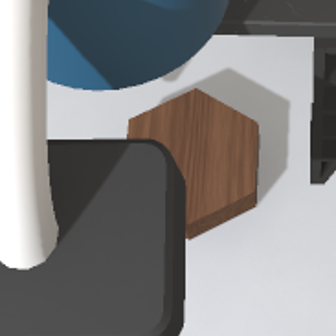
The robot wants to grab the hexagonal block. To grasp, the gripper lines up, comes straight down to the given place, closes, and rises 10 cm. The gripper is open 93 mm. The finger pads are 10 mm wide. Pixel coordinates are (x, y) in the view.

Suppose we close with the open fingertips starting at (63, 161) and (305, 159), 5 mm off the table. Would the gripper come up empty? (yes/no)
no
